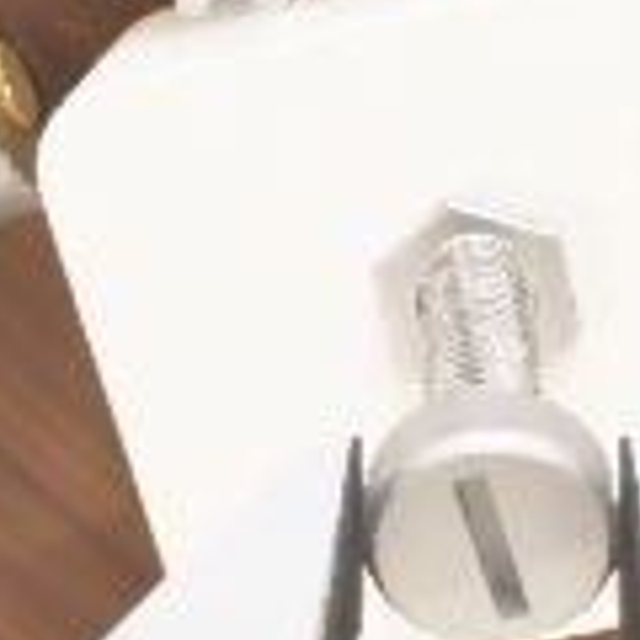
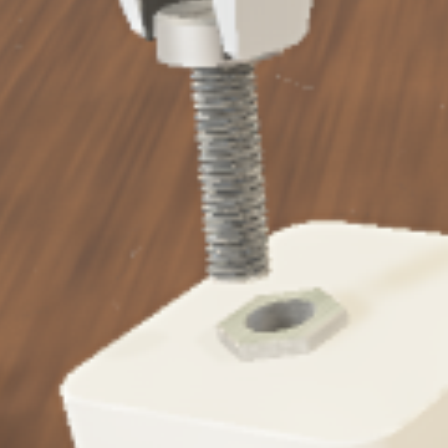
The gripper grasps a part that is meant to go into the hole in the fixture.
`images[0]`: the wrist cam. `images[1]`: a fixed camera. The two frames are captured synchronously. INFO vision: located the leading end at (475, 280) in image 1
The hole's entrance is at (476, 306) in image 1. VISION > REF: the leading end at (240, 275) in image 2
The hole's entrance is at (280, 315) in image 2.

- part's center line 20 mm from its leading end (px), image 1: (482, 394)
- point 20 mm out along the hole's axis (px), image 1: (475, 379)
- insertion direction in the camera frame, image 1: [0.00, -0.38, 0.93]
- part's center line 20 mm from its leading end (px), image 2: (229, 149)
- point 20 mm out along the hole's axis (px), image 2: (254, 199)
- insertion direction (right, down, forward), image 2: [0.15, 0.91, 0.39]
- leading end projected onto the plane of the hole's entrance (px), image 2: (252, 330)
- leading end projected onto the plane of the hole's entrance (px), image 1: (476, 250)
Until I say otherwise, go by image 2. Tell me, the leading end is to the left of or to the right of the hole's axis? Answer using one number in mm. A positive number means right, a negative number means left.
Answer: -4.7
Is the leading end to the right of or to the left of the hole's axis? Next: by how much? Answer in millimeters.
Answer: 4.7 mm left
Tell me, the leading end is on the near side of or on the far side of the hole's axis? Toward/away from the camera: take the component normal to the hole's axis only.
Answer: near side
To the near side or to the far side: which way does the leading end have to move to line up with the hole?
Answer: far side
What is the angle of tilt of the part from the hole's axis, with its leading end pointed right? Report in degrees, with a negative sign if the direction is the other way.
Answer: -7.6
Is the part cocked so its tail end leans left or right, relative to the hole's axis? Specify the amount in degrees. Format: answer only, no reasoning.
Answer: 7.6° right
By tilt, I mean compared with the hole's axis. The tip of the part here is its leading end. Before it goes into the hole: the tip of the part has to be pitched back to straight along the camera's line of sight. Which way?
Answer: Away from the lens
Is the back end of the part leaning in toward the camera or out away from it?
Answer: away
